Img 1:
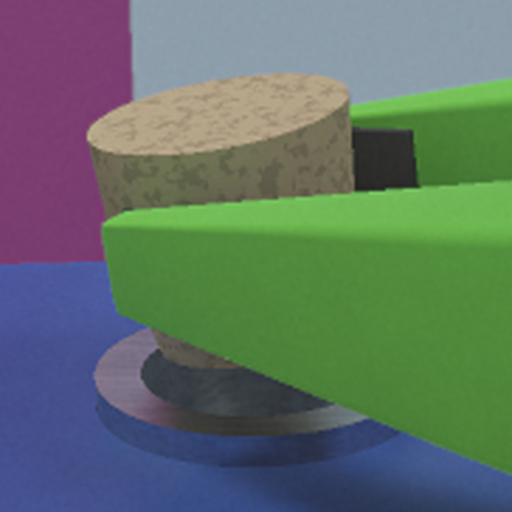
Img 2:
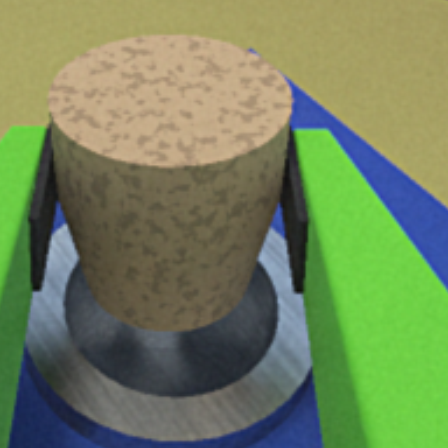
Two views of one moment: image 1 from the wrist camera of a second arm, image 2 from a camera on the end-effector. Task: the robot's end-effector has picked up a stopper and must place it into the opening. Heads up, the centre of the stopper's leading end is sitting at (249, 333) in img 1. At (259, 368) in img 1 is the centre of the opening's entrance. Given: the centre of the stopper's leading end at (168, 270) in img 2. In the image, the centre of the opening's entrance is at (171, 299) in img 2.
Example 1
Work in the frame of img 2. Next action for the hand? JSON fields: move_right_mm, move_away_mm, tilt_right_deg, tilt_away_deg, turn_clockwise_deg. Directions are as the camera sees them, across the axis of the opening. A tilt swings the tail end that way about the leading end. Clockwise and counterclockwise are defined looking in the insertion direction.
{"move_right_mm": 0.8, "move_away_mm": -0.8, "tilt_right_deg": 3, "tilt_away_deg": -7, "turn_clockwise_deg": 0}
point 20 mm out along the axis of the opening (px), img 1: (257, 210)
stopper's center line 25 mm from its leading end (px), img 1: (219, 131)
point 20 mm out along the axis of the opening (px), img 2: (181, 187)
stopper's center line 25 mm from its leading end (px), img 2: (170, 108)
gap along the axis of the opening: 0.5 cm
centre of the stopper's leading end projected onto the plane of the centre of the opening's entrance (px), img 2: (166, 294)
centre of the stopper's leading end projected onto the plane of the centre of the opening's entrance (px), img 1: (249, 368)
